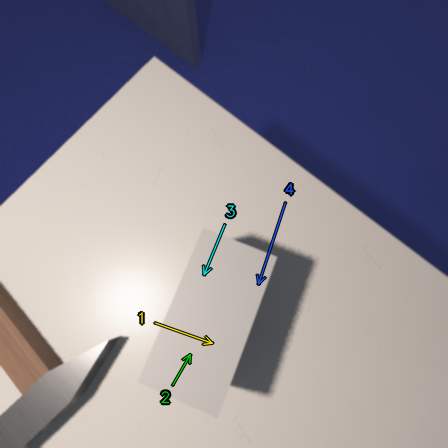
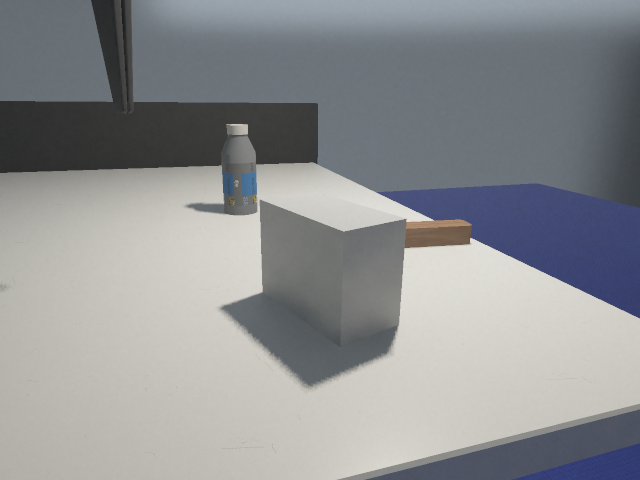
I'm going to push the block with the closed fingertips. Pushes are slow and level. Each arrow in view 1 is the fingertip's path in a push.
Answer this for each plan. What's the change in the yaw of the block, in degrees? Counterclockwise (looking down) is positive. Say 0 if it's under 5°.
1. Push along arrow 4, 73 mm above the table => -10
